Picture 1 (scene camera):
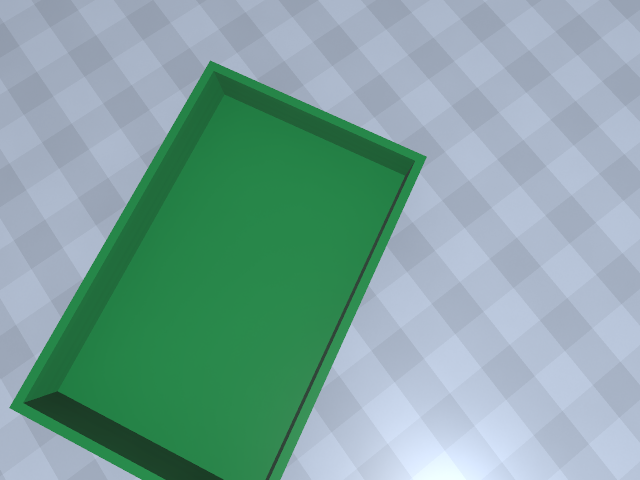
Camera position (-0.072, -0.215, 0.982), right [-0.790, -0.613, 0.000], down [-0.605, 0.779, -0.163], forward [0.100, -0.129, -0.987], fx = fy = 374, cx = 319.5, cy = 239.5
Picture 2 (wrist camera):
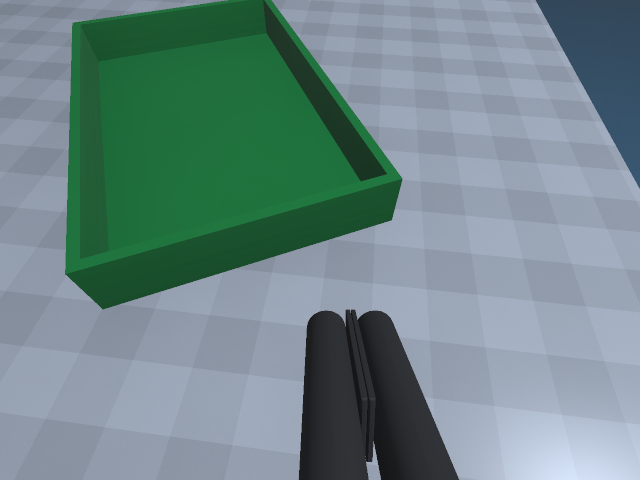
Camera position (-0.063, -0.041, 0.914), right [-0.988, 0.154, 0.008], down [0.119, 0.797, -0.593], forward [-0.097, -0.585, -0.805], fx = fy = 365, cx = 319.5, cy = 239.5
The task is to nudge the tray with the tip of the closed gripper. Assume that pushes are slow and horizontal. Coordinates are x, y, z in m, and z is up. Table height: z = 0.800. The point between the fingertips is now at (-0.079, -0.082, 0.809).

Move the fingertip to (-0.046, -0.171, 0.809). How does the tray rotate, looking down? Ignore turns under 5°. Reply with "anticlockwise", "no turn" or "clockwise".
no turn
